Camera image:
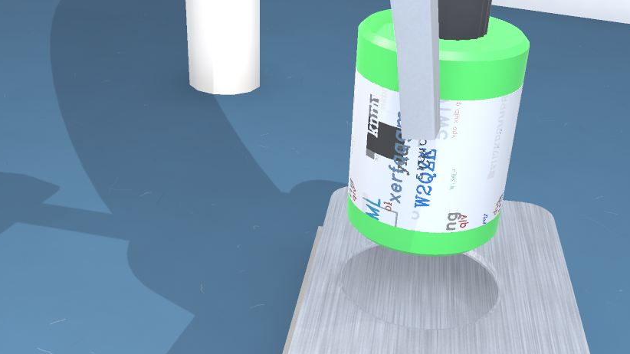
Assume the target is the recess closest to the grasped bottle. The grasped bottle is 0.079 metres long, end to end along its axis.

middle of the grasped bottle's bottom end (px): [421, 219]
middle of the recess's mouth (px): [420, 278]
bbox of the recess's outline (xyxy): [342, 237, 498, 326]
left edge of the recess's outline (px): [342, 268]
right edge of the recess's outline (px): [498, 288]
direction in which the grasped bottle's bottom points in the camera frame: [-0.07, 0.87, 0.49]
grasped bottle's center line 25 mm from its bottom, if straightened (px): [429, 154]
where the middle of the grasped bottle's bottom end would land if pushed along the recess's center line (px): [414, 281]
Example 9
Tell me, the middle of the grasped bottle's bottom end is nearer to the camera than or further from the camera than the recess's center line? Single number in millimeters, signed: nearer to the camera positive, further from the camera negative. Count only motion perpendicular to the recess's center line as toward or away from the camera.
2.3
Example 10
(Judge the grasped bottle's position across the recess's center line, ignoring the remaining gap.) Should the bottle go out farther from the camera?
Yes
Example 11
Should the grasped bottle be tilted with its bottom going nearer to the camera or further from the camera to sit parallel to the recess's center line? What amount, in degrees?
0°
